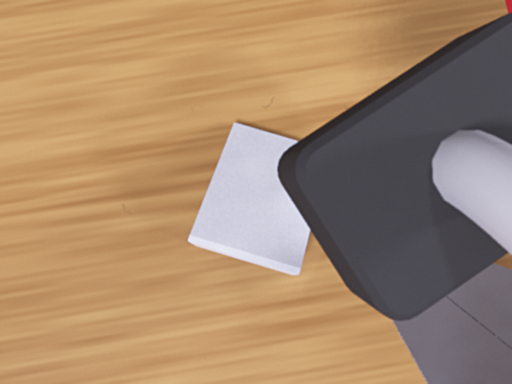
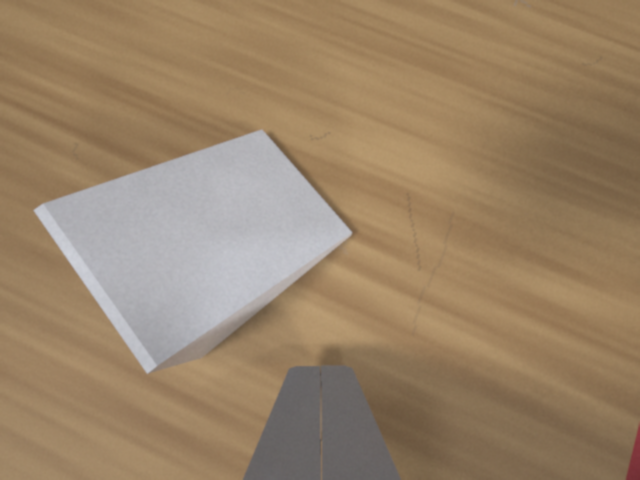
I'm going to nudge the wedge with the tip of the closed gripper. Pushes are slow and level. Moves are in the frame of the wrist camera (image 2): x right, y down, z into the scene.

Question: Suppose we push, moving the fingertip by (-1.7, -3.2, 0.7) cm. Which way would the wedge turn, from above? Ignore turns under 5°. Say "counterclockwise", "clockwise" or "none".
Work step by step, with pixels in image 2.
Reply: The push goes from (320, 378) to (250, 236).
In image 2, it goes mostly up.
The center of mass is at (201, 247). Projected to the push's height, it's at (205, 249).
The push's line passes right of the center of mass.
Pushing up, right of the center of mass, turns it counterclockwise.
Answer: counterclockwise

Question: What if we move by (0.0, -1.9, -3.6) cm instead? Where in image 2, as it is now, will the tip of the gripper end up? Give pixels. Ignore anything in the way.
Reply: (321, 330)

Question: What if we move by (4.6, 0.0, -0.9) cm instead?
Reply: (548, 393)
